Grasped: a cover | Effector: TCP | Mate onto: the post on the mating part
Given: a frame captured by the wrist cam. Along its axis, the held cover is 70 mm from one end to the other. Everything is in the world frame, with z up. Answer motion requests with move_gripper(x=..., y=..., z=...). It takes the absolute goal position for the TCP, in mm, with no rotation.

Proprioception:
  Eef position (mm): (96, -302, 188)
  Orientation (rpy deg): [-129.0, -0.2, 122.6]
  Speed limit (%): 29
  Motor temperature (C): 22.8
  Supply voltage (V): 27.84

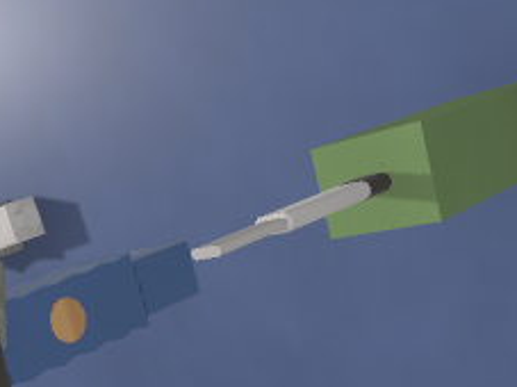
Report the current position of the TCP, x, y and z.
(96, -302, 188)

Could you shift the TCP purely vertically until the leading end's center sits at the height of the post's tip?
move_gripper(x=96, y=-302, z=175)

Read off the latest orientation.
[-129.0, -0.2, 122.6]

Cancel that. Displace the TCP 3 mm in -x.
move_gripper(x=93, y=-302, z=188)
